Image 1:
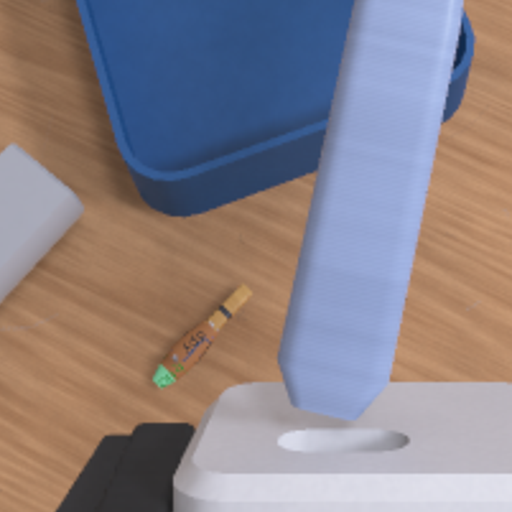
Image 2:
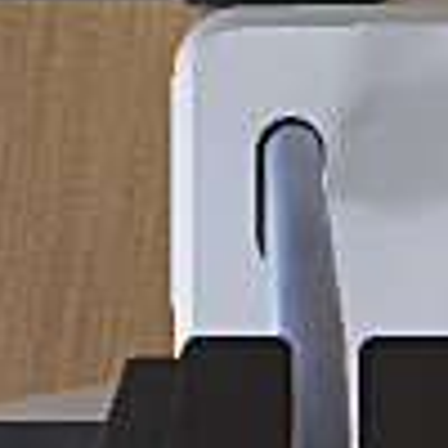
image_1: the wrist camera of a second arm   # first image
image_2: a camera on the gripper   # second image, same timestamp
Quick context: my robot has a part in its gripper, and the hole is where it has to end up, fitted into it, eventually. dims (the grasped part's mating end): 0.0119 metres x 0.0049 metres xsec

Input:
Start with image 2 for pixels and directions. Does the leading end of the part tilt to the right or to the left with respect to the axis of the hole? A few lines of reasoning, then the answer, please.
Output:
Leading end at [291, 175]
30 mm back along its center line: [305, 321]
If it were straight, that would be at [292, 234]
The difference has a component of 12.6 px to the right
At about 13.08 px/mm, that's 12.6 / 13.08 = 1.0 mm
Its tail end leans asin(1.0 / 30) = 2° that way, so its leading end points to the left
Answer: left
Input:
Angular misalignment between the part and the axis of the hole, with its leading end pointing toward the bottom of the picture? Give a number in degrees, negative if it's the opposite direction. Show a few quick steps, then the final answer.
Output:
Leading end at [291, 175]
30 mm back along its center line: [305, 321]
If it were straight, that would be at [292, 234]
The difference has a component of 88.9 px toward the bottom of the picture
At about 14.17 px/mm, that's 88.9 / 14.17 = 6.3 mm
Its tail end leans asin(6.3 / 30) = 12° that way, so its leading end points toward the top of the picture
Answer: -12
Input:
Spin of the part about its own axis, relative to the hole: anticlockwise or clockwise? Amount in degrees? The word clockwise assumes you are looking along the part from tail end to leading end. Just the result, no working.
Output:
clockwise, 1°
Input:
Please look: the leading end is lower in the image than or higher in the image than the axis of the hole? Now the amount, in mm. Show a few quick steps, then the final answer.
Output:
Leading end at [291, 175], hole at [290, 194]
Gap along the axis ≈ 2.9 mm
Pushed straight in, it lands at [291, 171]
Its miss has a component of 23.5 px toward the top of the picture
Scale that way ≈ 11.54 px/mm
Offset = 23.5 / 11.54 = 2.0 mm
Answer: higher, 2.0 mm
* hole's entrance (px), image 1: [343, 440]
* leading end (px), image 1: [324, 410]
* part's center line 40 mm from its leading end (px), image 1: [403, 31]
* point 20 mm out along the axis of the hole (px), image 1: [344, 240]
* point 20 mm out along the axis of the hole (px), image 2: [291, 233]
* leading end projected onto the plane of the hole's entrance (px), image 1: [323, 439]
